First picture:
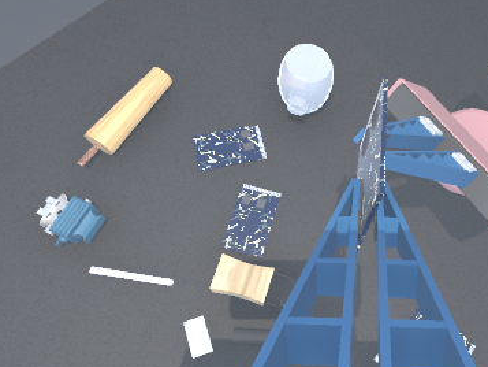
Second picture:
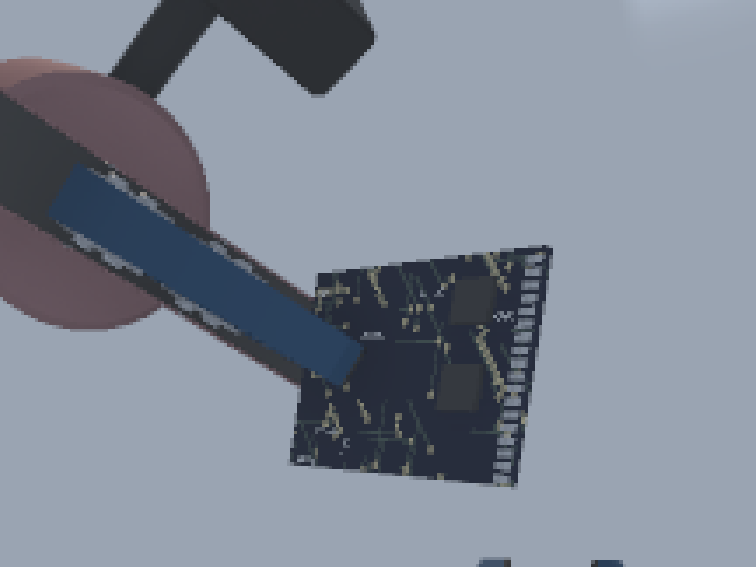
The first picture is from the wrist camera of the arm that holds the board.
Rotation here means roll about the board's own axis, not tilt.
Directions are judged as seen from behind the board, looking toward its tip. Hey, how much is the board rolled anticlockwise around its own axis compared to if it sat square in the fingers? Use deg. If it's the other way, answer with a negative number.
-15
